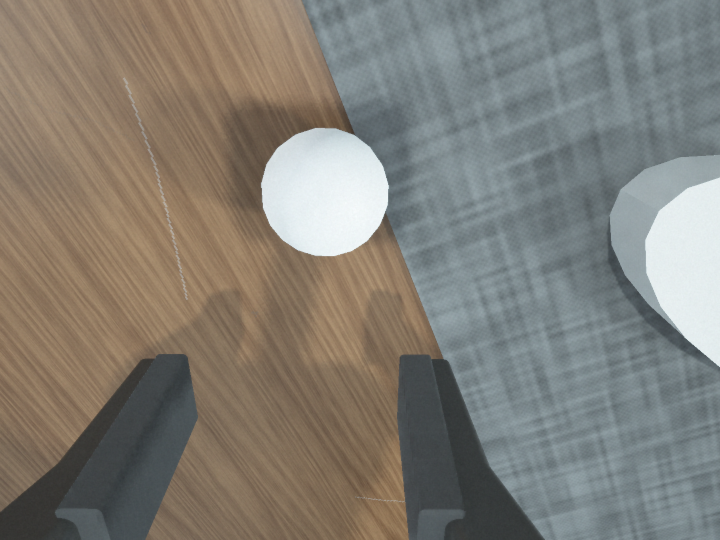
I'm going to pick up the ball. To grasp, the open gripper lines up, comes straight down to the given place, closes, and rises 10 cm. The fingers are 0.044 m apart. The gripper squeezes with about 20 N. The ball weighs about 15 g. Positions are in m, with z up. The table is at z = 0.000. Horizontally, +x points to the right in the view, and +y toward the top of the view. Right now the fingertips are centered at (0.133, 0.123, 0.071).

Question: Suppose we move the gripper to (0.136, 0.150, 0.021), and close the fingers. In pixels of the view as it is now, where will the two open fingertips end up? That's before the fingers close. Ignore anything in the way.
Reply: (245, 199) and (400, 199)

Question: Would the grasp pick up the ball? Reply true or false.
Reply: true

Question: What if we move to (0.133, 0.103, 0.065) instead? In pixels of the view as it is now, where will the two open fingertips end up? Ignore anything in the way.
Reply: (213, 433) and (393, 433)

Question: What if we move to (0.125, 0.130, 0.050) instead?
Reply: (182, 310) and (360, 310)

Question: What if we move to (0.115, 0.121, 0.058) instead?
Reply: (137, 358) and (320, 358)
